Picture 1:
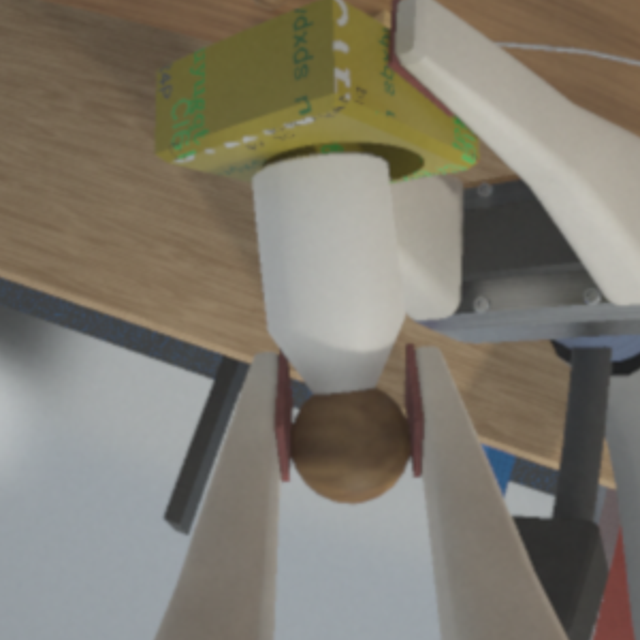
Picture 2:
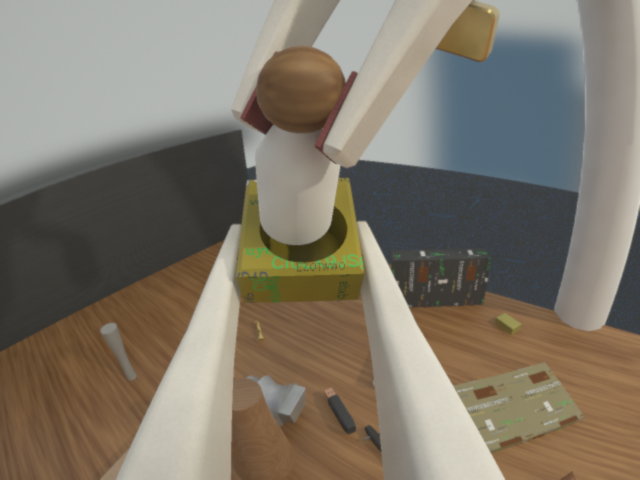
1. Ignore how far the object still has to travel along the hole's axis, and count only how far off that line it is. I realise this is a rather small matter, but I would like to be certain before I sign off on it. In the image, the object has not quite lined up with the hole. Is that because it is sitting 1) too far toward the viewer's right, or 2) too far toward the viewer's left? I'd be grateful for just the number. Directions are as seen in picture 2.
2
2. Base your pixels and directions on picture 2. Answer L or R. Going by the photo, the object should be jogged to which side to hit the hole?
R
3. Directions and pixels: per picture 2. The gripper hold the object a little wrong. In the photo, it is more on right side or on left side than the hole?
Left side
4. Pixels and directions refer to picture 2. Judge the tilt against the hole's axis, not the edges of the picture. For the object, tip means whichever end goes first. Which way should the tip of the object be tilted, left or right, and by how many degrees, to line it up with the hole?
Right, 2.6 degrees
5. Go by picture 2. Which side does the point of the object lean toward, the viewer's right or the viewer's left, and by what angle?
The viewer's left, 2.6°
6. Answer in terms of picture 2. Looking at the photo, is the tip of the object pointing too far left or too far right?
It's pointing too far left.
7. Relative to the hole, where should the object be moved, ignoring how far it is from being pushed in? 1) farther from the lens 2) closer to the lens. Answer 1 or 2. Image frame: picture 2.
2
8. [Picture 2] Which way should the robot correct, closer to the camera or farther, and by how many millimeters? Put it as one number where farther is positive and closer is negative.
-4 mm
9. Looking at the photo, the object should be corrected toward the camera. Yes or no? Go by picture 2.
Yes
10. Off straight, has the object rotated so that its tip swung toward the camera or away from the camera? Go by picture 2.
Away from the camera
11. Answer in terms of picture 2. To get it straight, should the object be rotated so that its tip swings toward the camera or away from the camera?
Toward the camera
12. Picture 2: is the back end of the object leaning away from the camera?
no
